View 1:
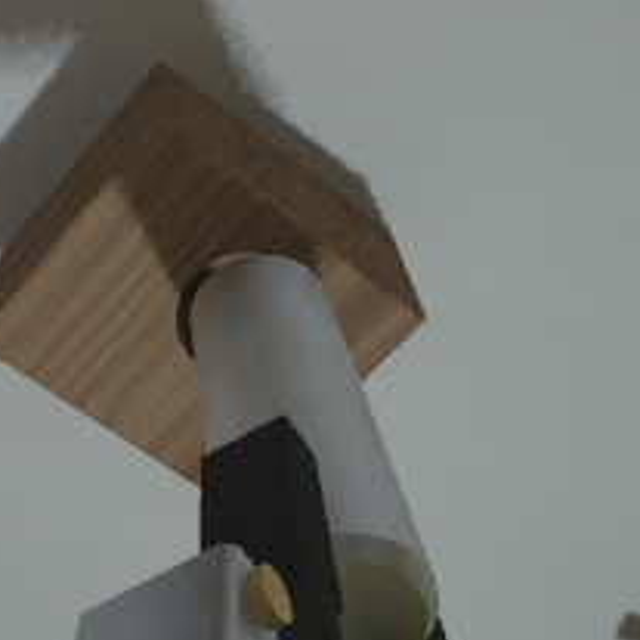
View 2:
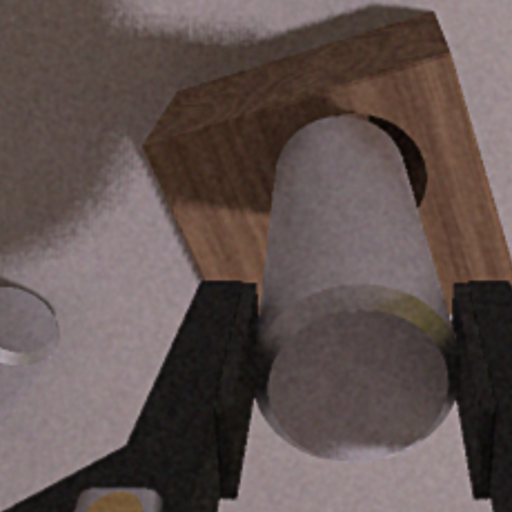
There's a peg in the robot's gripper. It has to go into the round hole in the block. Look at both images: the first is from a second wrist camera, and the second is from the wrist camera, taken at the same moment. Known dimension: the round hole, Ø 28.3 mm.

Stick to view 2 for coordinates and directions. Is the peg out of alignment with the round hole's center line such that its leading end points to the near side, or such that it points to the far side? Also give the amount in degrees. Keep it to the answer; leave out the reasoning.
far side, 3.0°
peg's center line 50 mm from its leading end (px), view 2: x=352, y=320
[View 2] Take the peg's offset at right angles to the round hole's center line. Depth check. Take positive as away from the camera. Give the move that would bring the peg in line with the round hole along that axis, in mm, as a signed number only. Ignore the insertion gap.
+3
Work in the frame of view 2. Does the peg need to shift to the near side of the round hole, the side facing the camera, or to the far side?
far
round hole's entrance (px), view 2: x=355, y=180
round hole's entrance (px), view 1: x=253, y=319
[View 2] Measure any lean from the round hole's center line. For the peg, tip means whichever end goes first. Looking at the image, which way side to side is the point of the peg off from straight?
Left
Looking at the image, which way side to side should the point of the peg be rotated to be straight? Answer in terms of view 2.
Right
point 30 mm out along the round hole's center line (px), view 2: x=356, y=262
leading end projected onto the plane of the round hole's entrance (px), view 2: x=340, y=167
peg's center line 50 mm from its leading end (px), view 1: x=316, y=534
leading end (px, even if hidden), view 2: x=339, y=173
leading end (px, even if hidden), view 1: x=258, y=309
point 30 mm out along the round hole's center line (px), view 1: x=267, y=433
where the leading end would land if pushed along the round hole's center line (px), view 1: x=257, y=300
